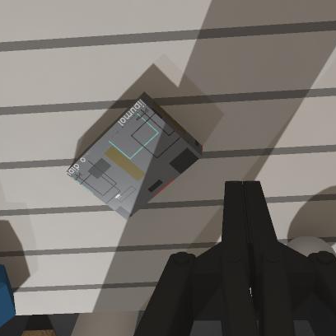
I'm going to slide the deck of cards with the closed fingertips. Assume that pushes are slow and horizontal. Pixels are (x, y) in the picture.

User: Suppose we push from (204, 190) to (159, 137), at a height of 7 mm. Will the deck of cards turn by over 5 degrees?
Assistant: Yes.
